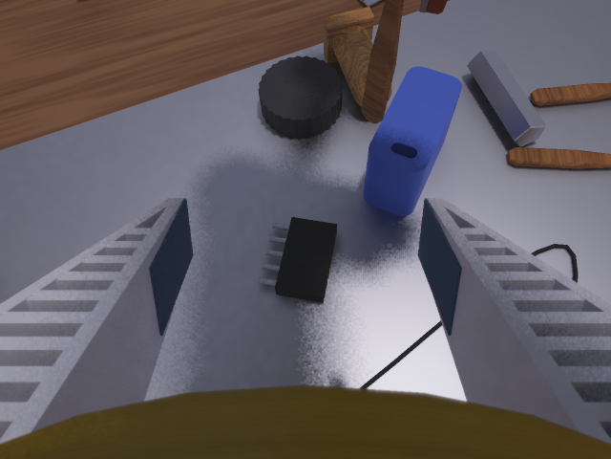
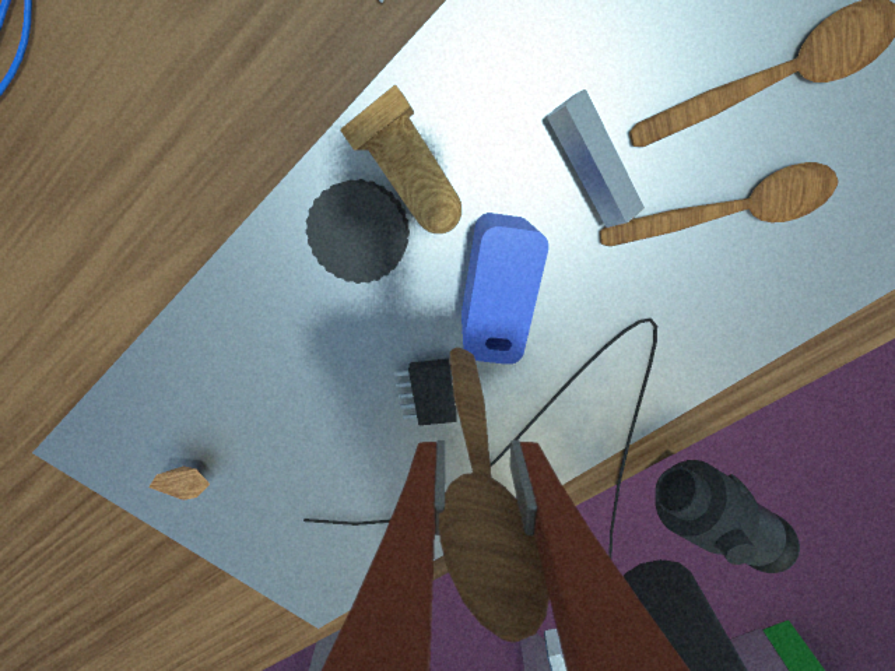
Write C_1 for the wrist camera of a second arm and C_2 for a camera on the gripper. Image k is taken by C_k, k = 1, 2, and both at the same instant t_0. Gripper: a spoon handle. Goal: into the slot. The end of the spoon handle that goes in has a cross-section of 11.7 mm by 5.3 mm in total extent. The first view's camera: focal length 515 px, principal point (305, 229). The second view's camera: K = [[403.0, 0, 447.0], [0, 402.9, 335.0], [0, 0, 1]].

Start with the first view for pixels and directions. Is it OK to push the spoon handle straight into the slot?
Not yet. Tilt the spoon handle's rear end 3 degrees to the left, pivoting on its leading end. Turn it 16 degrees anticlockwise, as seen from its rear end. Shift the spoon handle 17.8 mm to the right and 4.8 mm toward the viewer. Then push it straight in.
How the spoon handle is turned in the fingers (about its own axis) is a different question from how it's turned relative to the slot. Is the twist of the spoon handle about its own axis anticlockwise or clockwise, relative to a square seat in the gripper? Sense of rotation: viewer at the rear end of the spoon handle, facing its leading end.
Clockwise
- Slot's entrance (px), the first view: (404, 150)
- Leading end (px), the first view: (371, 118)
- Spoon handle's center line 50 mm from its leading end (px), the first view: (387, 36)
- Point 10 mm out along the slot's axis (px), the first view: (407, 137)
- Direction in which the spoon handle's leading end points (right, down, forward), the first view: [-0.01, 0.43, 0.90]
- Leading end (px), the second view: (461, 351)
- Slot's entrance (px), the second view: (498, 344)
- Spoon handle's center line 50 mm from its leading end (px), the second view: (473, 421)
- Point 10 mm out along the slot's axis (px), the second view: (501, 353)
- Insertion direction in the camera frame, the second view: [0.01, -0.41, 0.91]
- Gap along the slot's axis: 13.7 mm
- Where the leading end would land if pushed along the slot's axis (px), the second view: (460, 338)
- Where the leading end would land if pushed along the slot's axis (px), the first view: (369, 137)
